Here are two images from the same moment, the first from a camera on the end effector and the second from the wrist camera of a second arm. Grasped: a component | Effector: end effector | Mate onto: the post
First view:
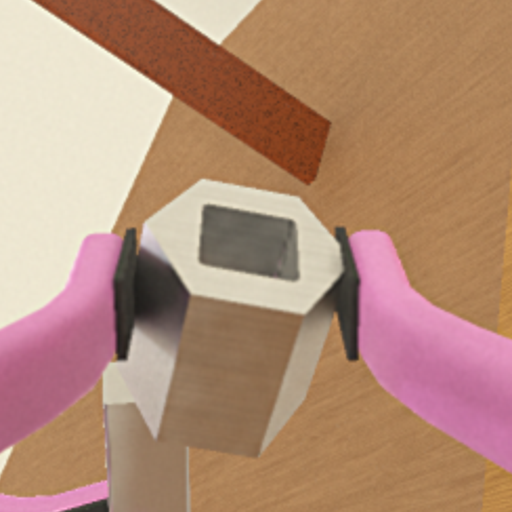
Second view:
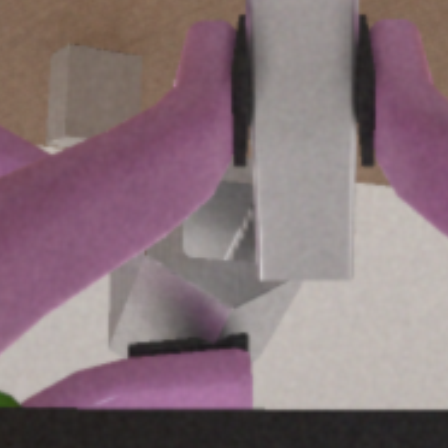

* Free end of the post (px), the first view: [143, 380]
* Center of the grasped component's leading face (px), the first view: [210, 384]
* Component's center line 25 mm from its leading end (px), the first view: [246, 250]
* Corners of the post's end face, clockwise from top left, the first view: [102, 362], [180, 357], [187, 398], [102, 404]
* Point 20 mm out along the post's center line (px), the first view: [138, 260]
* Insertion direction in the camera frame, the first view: [0.02, 0.97, 0.25]
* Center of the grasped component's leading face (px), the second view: [226, 219]
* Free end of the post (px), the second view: [304, 244]
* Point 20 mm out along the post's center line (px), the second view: [305, 344]
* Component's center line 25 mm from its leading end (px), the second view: [186, 306]
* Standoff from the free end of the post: 4.9 mm
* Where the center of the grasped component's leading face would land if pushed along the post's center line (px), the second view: [225, 194]
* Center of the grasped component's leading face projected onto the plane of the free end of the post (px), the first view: [211, 414]
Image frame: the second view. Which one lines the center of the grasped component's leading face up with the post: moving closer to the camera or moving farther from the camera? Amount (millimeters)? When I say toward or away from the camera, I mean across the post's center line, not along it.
Closer, 9.9 mm
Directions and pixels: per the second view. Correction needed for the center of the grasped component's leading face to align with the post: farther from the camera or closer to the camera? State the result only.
Closer
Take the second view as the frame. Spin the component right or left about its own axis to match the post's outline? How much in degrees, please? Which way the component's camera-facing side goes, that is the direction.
Left, 8°
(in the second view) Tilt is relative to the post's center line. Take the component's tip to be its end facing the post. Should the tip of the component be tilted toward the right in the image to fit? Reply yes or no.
no
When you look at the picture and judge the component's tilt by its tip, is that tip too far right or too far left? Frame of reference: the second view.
The tip is too far right.
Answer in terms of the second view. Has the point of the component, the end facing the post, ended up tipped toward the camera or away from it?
Toward the camera
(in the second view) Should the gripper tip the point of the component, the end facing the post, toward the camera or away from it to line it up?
Away from it
